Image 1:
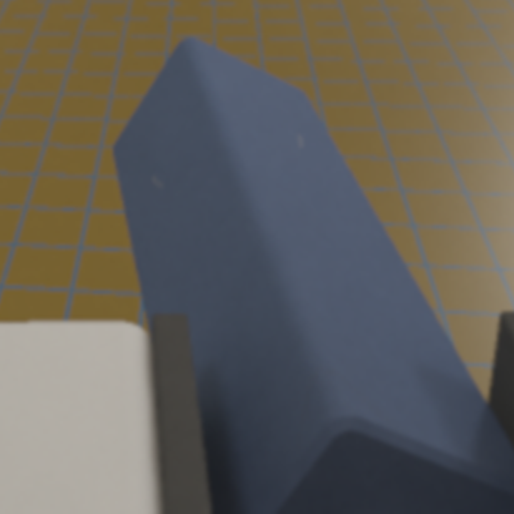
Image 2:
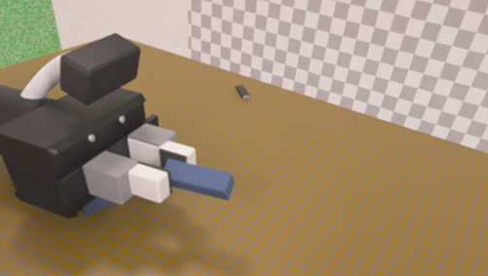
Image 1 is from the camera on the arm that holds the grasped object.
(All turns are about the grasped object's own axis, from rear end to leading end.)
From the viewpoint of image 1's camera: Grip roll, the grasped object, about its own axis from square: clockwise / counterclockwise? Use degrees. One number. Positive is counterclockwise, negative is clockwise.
-30.5
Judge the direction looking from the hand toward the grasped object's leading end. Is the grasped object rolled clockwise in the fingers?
Yes
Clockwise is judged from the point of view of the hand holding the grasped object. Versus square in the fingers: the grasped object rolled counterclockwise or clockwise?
Clockwise
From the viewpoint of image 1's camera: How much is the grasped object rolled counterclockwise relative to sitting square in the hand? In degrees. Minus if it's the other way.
-30.5
